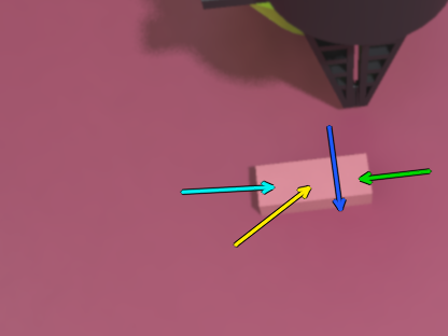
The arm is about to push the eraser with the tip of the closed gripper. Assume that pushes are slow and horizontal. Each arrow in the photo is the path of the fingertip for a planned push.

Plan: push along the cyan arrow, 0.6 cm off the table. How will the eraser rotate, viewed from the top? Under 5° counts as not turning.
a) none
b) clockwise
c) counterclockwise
a
